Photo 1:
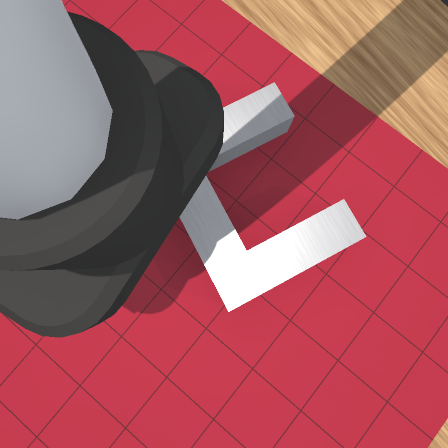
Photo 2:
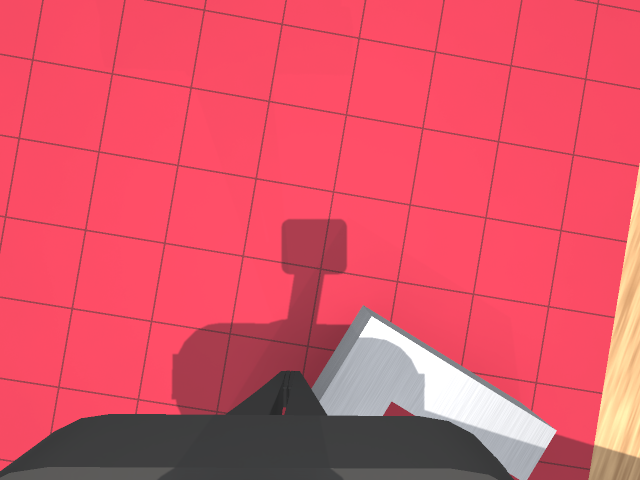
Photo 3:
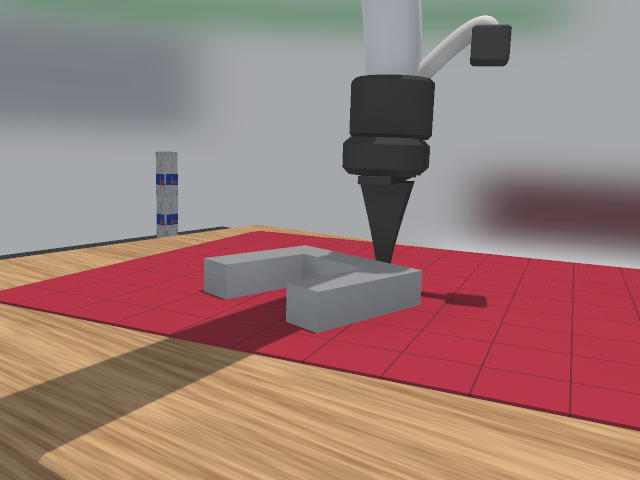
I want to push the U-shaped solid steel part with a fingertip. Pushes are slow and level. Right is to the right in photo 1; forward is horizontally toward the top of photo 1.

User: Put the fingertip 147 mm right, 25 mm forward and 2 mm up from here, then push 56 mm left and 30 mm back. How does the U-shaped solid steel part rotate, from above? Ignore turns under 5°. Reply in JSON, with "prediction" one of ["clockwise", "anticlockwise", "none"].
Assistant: {"prediction": "clockwise"}
